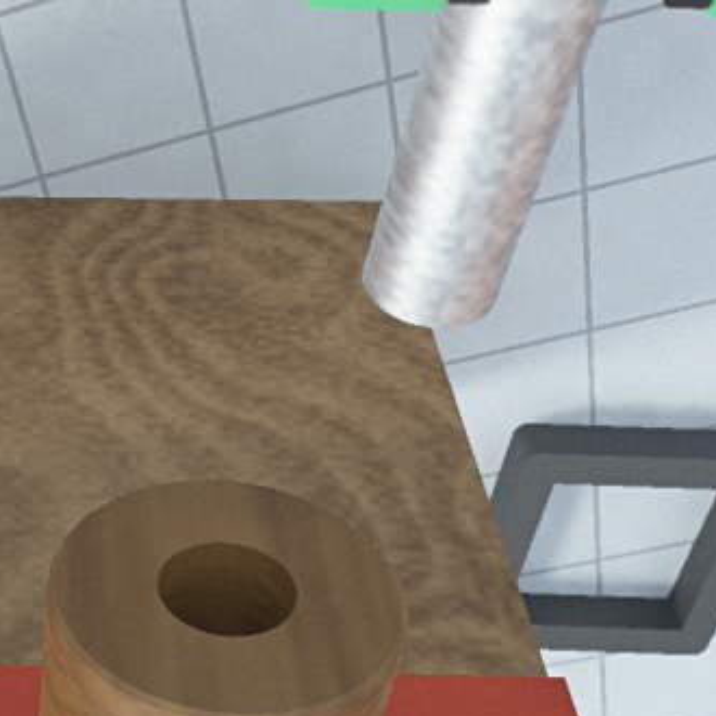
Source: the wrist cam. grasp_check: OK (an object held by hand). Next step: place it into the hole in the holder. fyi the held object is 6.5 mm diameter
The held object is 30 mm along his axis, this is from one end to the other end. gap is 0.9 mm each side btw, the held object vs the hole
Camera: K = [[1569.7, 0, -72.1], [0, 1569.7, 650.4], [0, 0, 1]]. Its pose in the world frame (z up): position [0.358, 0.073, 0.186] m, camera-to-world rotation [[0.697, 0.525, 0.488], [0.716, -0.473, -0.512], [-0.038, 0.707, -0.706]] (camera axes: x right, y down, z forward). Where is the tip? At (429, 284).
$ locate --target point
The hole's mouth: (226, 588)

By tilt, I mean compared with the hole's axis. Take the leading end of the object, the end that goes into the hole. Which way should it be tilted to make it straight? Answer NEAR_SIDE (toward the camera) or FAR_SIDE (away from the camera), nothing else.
NEAR_SIDE
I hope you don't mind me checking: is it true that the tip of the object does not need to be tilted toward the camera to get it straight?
No
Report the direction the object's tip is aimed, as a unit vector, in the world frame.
[0.70, -0.70, -0.12]
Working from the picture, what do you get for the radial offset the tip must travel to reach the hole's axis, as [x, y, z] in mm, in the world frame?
[-4.8, -5.0, -1.5]
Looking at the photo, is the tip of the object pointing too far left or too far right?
It's pointing too far left.
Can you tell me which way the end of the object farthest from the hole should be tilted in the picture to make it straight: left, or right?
Left
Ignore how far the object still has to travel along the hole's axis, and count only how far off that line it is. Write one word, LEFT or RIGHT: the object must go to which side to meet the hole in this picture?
LEFT
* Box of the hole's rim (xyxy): [157, 542, 297, 636]
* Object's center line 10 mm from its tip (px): (488, 102)
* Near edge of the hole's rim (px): (215, 634)
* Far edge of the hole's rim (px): (237, 544)
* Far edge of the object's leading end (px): (436, 245)
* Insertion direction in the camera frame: [0.01, 0.71, 0.71]
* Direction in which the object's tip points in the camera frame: [-0.01, 0.62, 0.79]
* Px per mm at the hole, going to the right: 17.0
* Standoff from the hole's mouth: 21.8 mm
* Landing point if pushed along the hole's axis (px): (348, 607)
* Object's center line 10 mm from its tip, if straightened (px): (478, 88)
